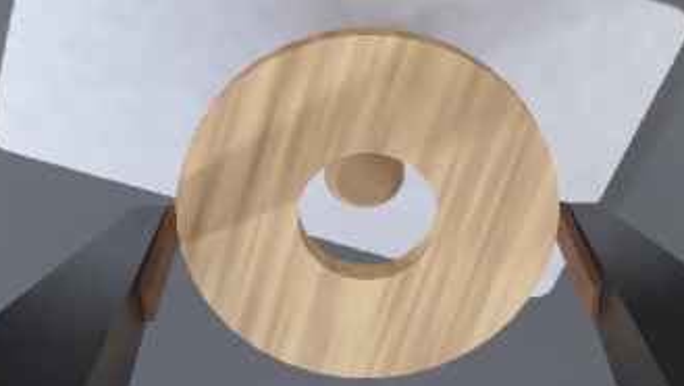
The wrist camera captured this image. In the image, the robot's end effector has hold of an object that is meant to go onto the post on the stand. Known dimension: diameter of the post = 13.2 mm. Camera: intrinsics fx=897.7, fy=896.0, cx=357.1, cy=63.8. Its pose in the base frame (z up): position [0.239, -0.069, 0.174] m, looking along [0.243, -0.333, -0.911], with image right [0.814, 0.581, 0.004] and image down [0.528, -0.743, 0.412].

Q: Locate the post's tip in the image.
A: (364, 180)
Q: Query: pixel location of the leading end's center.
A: (367, 204)
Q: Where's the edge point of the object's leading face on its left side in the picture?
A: (181, 209)
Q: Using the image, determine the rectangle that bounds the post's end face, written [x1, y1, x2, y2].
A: [336, 155, 392, 204]
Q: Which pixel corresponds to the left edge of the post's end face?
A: (336, 180)
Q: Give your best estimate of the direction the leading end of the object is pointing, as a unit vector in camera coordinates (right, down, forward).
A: [-0.01, -0.32, 0.95]
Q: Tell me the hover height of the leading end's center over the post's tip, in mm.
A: 13 mm
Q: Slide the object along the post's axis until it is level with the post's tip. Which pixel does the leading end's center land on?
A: (366, 158)
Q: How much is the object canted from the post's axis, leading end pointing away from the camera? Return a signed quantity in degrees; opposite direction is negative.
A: 6
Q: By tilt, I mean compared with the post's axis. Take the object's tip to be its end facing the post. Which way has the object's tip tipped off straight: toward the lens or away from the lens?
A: Away from the lens, by 6°.
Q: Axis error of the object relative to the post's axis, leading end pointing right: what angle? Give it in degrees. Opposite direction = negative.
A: 0
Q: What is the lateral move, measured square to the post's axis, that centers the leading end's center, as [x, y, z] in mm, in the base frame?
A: [2.1, -3.4, 0.0]
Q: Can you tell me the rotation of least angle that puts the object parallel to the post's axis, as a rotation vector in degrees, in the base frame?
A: [5, 3, 0]
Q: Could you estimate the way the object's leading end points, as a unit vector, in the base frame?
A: [0.05, -0.09, -0.99]
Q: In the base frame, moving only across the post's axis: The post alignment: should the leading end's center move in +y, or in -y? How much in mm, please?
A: -y, 3 mm
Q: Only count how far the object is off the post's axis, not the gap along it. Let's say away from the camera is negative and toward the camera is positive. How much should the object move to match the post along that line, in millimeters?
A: -4 mm
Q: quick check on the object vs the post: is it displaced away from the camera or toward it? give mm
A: toward the camera, 4 mm
